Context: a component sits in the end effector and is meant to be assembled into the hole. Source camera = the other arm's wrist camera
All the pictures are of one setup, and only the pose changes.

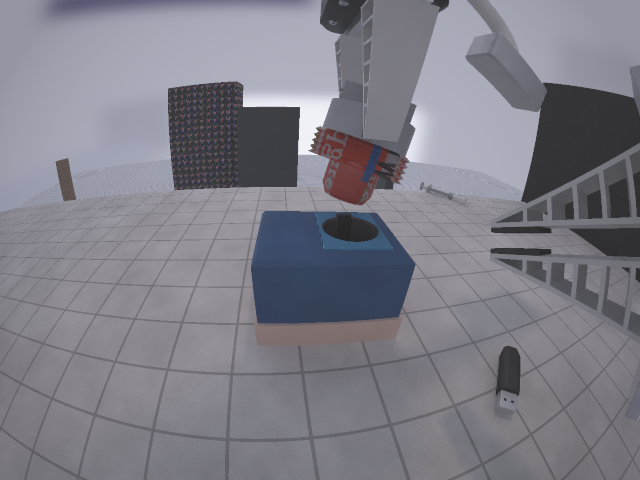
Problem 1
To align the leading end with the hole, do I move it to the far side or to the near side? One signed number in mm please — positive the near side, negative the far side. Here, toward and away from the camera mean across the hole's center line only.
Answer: 13

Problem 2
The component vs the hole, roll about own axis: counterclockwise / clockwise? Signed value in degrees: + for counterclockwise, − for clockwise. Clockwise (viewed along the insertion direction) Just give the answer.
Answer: -17

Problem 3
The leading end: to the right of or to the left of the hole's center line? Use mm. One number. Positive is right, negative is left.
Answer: -6

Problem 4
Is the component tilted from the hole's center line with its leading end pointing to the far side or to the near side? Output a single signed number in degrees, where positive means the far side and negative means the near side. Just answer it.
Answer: -7

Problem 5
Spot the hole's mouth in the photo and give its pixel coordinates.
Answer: (350, 227)

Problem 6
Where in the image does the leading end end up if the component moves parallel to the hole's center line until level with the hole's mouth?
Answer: (341, 218)

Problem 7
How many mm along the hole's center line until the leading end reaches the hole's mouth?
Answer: 15 mm

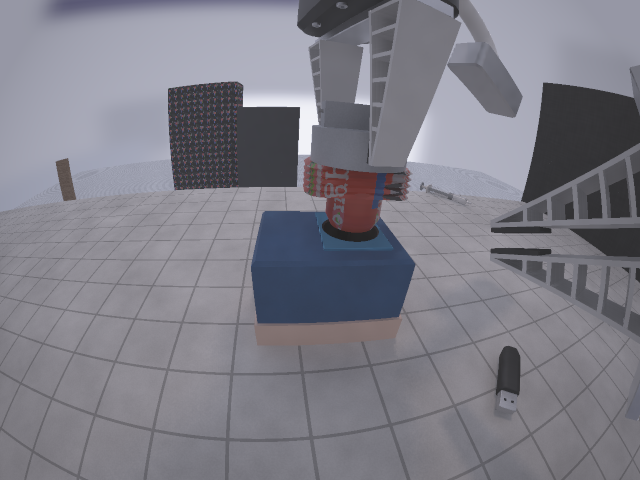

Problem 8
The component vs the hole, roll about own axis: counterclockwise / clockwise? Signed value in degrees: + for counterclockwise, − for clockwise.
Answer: 0

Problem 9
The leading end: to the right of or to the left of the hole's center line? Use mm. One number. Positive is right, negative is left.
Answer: 0

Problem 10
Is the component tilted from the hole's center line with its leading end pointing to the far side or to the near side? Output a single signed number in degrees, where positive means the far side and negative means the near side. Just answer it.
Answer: 0

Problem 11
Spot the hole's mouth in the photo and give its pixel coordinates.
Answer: (350, 227)

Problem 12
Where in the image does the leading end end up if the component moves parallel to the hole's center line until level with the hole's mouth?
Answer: (350, 227)

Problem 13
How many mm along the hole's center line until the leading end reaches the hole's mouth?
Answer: 3 mm

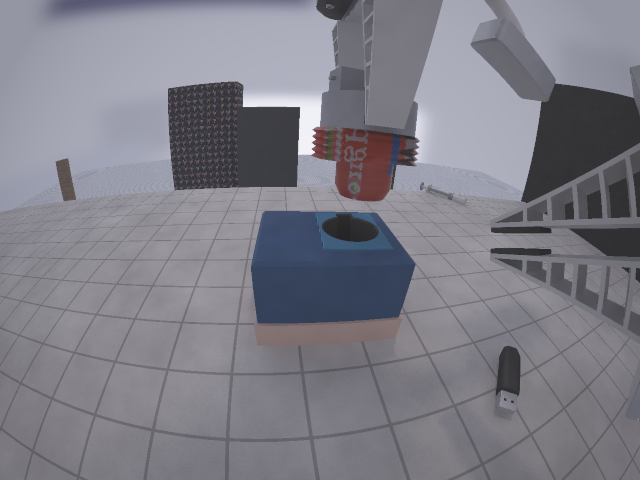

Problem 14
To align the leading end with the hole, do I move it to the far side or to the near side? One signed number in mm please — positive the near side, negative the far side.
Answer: 1

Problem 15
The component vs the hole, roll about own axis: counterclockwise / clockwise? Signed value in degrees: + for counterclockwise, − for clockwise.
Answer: 12

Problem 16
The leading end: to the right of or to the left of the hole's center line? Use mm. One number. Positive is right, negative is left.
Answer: 4

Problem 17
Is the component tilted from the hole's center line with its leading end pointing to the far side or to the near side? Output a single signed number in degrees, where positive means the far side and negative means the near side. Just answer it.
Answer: -4

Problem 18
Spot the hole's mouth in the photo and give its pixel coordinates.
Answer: (350, 227)

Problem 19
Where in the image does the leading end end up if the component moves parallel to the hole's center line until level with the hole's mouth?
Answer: (357, 228)

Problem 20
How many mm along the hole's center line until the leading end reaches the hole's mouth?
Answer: 21 mm

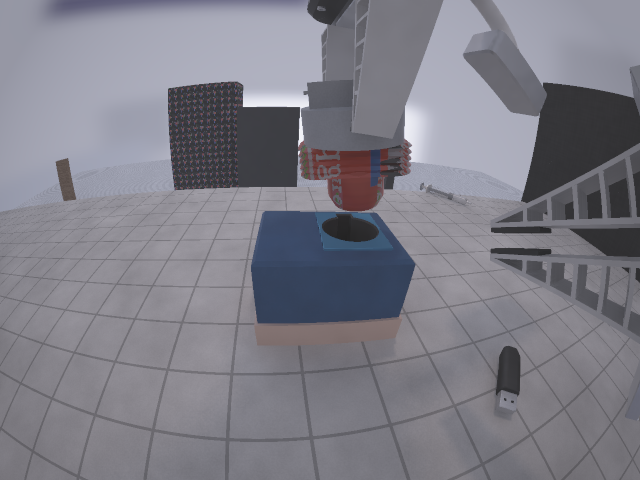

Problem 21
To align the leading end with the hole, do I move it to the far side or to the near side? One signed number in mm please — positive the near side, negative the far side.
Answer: 2

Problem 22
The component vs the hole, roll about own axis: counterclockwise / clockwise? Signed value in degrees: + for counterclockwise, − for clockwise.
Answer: -7

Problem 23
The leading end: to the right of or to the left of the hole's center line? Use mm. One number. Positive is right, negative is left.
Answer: 1

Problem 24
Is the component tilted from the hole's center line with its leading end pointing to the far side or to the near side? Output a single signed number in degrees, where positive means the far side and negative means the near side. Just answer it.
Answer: 8

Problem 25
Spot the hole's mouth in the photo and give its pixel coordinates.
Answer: (350, 227)

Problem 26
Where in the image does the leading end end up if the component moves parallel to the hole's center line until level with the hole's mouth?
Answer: (352, 226)

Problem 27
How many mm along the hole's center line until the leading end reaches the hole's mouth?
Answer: 16 mm
